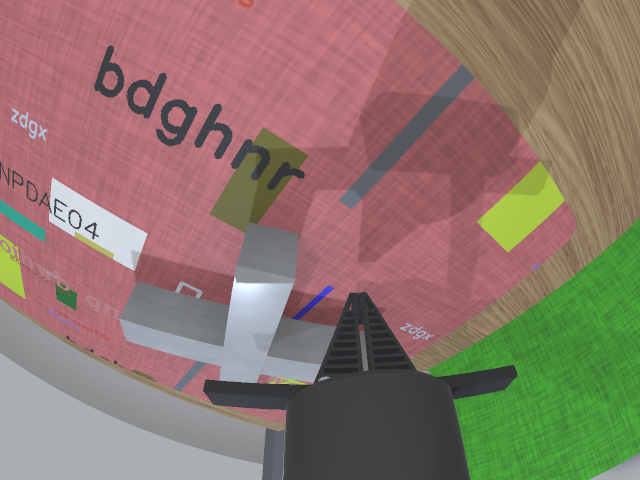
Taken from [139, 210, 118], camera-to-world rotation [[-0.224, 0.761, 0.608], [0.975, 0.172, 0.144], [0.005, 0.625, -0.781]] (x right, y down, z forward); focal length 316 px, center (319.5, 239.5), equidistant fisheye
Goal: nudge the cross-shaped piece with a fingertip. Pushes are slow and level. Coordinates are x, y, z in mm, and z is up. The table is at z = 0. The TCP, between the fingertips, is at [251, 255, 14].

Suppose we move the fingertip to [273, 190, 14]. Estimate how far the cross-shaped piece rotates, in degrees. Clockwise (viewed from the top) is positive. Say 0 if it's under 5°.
-25

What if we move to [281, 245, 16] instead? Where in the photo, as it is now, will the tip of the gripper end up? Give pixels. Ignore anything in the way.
[323, 330]
